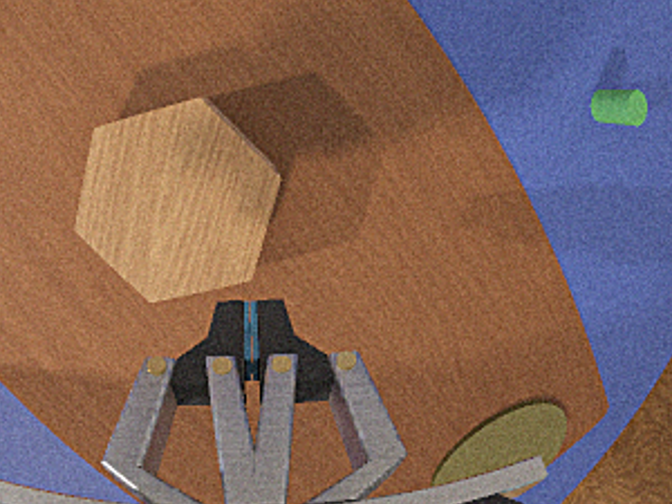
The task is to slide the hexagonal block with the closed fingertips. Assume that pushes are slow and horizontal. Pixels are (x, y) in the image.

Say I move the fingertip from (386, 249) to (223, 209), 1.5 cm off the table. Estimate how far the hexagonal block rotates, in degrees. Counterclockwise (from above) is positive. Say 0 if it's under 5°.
0
